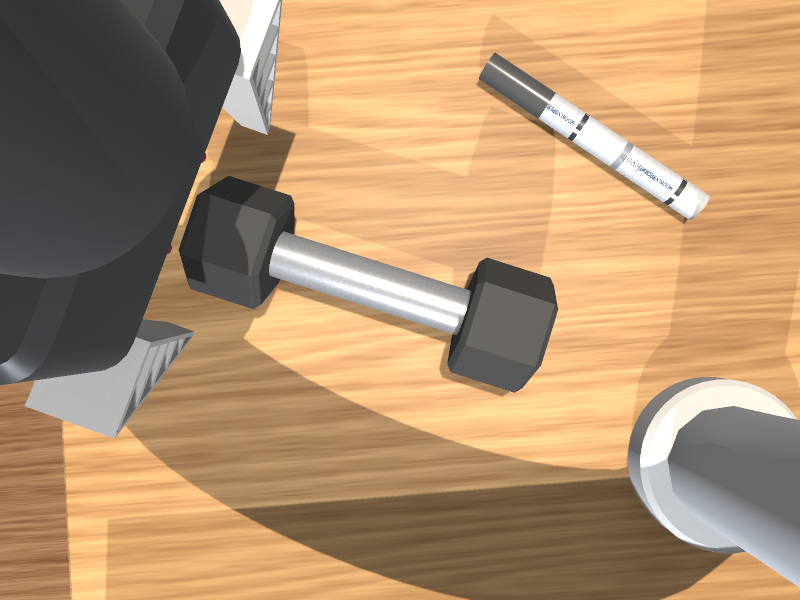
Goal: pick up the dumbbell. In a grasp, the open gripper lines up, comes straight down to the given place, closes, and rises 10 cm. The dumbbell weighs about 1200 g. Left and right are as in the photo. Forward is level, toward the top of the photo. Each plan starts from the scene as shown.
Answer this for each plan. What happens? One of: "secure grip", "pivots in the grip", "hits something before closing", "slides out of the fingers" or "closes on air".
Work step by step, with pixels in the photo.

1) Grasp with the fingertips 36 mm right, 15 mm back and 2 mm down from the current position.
Open fingertips: (258, 358) and (330, 163)
Their height above the table: 48 mm
Way in: clear.
Between the pads: nothing. They close 6 mm to the side of it.
Answer: closes on air

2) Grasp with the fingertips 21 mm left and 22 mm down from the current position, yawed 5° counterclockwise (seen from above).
Open fingertips: (164, 330) and (215, 142)
Their height above the table: 29 mm
Way in: clear.
The fingers overlap it by 23 mm from their tips.
They meet a corner or a slope.
That's too steep for friction to hold.
Answer: slides out of the fingers

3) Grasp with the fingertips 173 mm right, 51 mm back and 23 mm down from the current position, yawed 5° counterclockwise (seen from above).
Open fingertips: (546, 430) and (592, 240)
Their height above the table: 27 mm
Way in: clear.
Between the pads: nothing. They close 7 mm to the side of it.
Answer: closes on air

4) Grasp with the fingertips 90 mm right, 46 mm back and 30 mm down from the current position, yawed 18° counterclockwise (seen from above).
Open fingertips: (405, 422) and (409, 230)
Their height above the table: 20 mm
Way in: clear.
The fingers overlap it by 18 mm from their tips.
Width at the pads: 31 mm
Once gripped, the pads press on it about 20° from head-on.
Weight: about 1200 g
Center of mass: (370, 283), 20 mm horizontally from the middle of where it's gripped
That's more twist than the pads can resist.
Answer: pivots in the grip
